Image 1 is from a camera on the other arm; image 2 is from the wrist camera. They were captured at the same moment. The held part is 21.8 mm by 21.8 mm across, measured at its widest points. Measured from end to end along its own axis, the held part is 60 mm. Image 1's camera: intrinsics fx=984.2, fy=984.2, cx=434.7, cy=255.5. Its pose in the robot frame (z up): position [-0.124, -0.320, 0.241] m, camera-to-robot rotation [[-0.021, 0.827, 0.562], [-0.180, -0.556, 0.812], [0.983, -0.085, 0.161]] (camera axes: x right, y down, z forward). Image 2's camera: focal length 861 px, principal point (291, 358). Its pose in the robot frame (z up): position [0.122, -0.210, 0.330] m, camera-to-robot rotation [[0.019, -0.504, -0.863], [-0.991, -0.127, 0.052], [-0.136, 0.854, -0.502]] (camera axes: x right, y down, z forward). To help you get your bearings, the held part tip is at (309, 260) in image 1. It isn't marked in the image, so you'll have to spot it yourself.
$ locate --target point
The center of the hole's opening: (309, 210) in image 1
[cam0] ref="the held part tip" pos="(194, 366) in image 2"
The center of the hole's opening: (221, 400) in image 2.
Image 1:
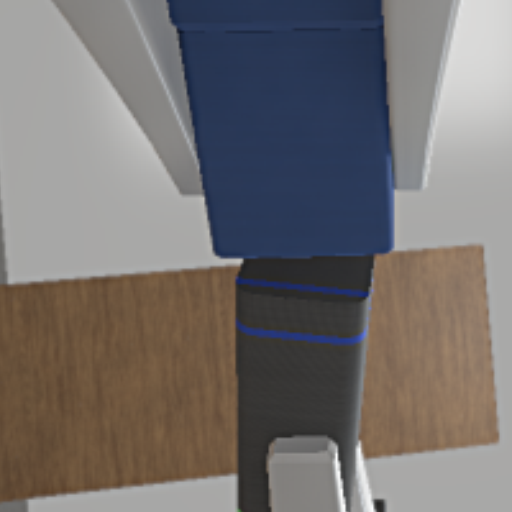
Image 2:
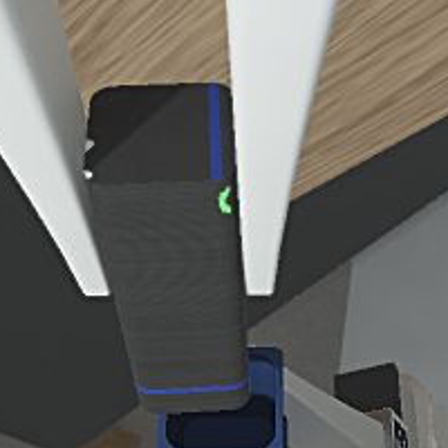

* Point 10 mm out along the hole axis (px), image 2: (218, 379)
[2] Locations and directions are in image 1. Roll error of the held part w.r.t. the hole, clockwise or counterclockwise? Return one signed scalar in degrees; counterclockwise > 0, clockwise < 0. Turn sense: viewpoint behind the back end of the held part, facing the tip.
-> +3
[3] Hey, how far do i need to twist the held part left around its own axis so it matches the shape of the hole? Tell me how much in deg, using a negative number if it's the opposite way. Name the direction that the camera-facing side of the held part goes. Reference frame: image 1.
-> -3
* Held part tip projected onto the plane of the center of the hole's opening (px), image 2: (199, 394)
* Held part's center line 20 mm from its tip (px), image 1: (304, 351)
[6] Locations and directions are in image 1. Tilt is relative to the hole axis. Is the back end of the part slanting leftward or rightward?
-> It slants leftward.
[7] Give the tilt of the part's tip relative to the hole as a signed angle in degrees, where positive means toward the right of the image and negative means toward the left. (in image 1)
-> +7°
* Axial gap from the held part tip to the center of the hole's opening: 12.9 mm
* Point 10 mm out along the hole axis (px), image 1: (314, 262)
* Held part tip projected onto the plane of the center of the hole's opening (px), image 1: (302, 194)
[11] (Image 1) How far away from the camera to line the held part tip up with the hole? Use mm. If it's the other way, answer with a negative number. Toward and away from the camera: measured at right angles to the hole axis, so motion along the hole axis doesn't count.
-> -4.9
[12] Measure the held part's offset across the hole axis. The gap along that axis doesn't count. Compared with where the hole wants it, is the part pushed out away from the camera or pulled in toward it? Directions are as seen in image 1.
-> Pushed out
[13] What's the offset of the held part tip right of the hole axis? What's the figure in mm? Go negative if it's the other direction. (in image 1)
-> -0.9
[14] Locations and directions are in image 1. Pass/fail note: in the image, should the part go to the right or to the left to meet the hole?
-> To the right
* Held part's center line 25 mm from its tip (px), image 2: (183, 286)
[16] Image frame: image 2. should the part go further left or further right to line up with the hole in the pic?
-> further right
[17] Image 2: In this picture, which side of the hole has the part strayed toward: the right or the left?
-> It has strayed toward the left.
